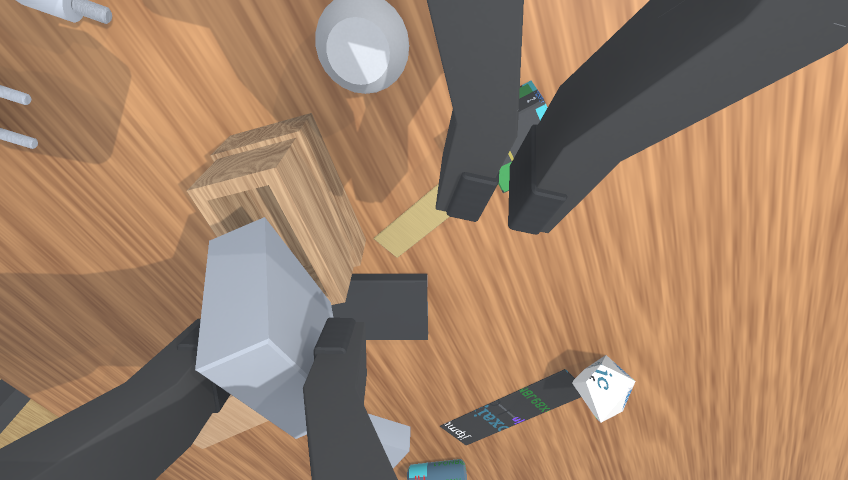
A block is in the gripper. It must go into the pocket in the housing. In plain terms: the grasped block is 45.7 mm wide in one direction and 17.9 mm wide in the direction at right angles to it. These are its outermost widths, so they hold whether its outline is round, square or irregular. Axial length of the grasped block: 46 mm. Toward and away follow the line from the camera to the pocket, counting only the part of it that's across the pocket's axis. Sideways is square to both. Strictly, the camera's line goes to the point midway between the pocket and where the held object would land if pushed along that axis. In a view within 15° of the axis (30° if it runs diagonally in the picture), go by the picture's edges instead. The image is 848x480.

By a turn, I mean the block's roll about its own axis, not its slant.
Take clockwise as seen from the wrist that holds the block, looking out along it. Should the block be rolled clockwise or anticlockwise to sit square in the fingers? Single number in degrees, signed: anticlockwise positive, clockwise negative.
-17.5
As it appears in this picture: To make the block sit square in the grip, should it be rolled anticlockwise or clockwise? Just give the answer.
Clockwise
